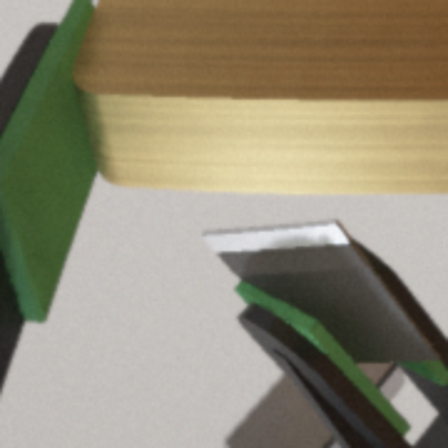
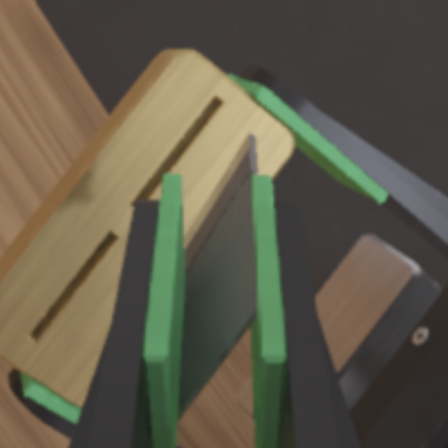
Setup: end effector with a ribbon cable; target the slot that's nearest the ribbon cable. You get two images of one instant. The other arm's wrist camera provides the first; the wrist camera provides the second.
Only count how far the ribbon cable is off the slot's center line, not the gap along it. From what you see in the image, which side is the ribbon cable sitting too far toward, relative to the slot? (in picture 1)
The right
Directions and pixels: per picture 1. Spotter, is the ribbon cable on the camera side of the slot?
Yes
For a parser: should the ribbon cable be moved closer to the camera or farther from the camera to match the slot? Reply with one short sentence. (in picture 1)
It should be moved farther from the camera.
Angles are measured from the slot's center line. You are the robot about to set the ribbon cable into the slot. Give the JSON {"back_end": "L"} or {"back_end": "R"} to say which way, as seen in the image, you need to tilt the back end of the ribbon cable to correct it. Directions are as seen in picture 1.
{"back_end": "L"}
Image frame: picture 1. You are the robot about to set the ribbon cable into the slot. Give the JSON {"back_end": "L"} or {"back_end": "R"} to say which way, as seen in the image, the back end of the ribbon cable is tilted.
{"back_end": "R"}
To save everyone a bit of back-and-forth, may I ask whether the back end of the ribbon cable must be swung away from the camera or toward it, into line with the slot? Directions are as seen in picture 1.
Away
